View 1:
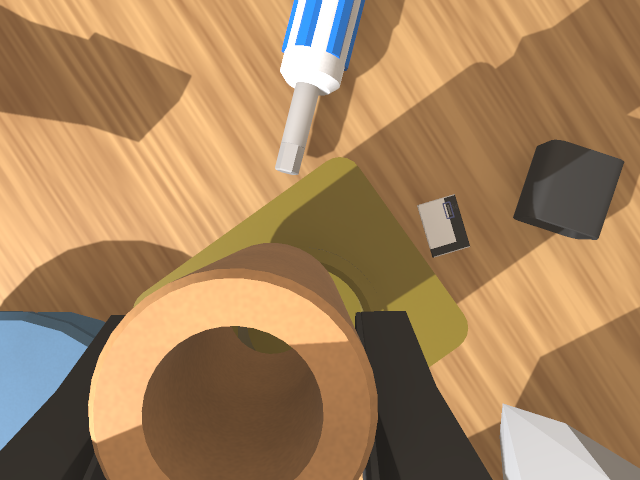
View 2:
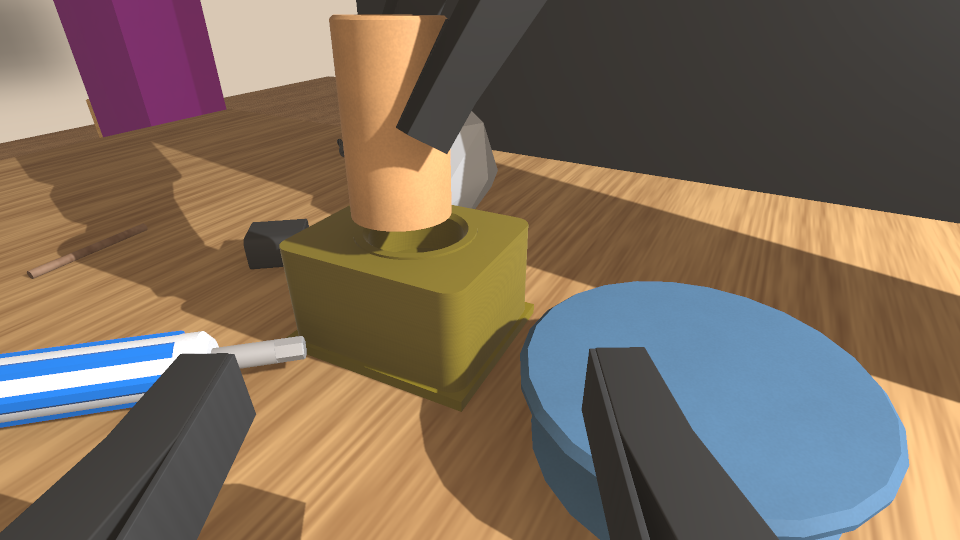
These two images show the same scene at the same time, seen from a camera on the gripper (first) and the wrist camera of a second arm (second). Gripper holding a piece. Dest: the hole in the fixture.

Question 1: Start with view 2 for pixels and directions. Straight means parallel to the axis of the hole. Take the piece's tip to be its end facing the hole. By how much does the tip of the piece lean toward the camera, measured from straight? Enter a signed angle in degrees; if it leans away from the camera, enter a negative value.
3°

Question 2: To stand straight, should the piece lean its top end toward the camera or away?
toward

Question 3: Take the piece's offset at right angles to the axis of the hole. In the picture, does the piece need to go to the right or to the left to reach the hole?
It needs to go to the right.

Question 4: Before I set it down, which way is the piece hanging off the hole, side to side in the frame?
Left

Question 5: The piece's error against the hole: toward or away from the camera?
Toward
